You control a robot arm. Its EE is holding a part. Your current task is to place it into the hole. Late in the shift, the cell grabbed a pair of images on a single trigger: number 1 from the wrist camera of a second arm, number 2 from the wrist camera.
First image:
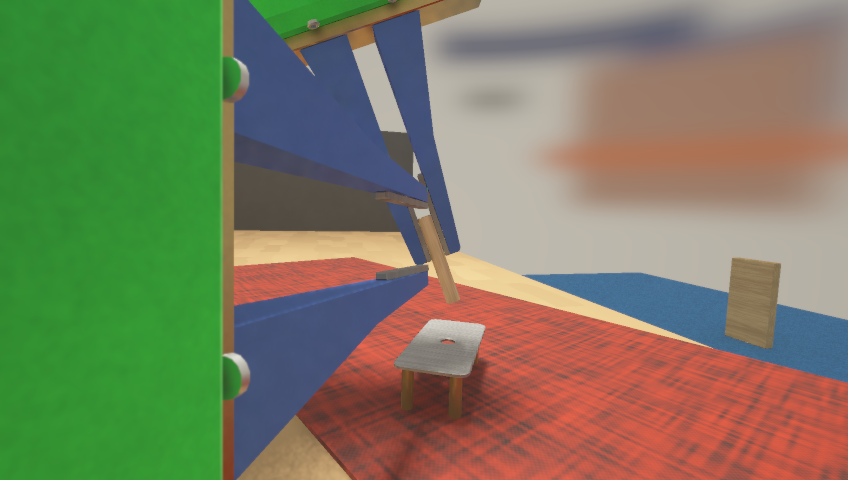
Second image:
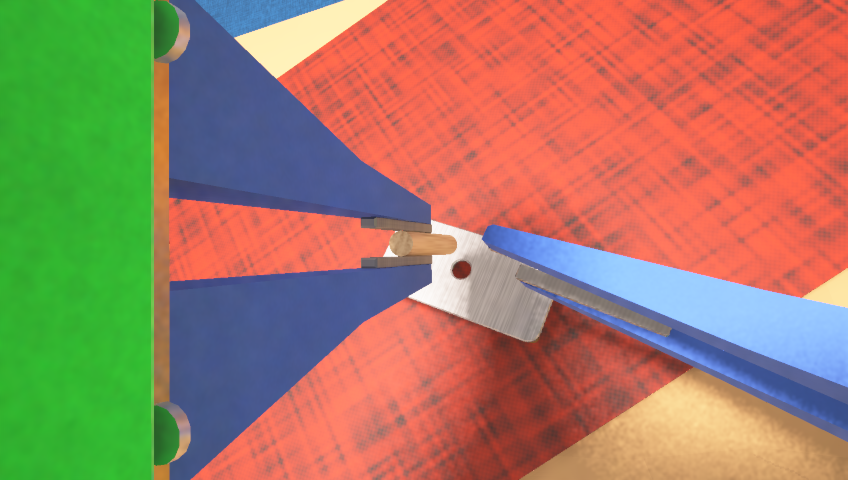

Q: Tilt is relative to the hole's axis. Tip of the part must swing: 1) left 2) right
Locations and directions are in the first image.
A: 1
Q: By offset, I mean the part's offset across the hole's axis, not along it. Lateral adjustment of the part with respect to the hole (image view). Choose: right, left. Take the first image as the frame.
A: Left
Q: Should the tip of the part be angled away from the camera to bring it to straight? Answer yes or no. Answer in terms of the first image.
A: no
